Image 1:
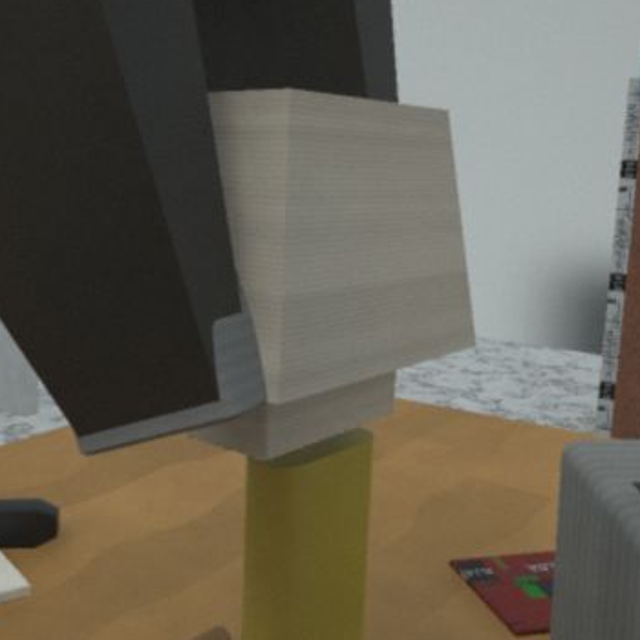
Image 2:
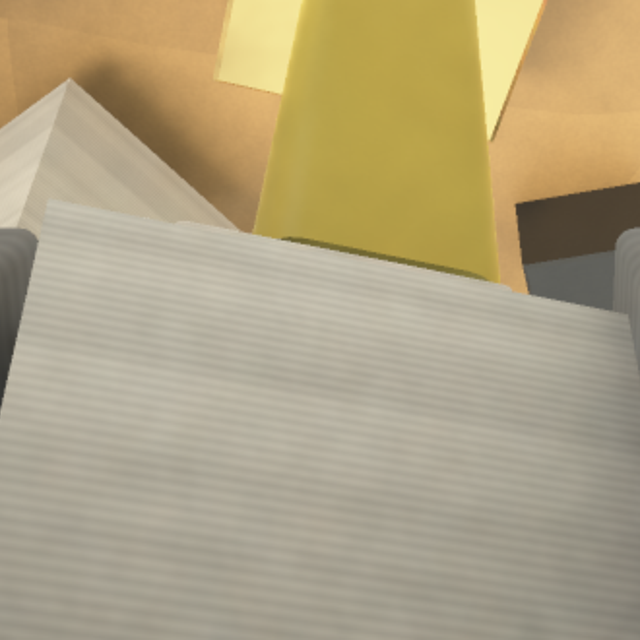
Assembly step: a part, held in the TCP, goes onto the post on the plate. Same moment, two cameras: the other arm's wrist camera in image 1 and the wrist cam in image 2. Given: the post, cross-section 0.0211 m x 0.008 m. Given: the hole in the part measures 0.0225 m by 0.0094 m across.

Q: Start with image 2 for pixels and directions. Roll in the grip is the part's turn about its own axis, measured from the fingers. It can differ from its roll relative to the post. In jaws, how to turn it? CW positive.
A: -15°

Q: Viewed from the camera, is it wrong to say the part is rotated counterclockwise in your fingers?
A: Yes

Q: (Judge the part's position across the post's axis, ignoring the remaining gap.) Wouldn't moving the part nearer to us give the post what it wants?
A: No

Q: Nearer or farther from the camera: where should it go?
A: farther

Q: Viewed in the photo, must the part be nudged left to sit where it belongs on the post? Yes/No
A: No

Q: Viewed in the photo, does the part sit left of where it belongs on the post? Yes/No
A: Yes
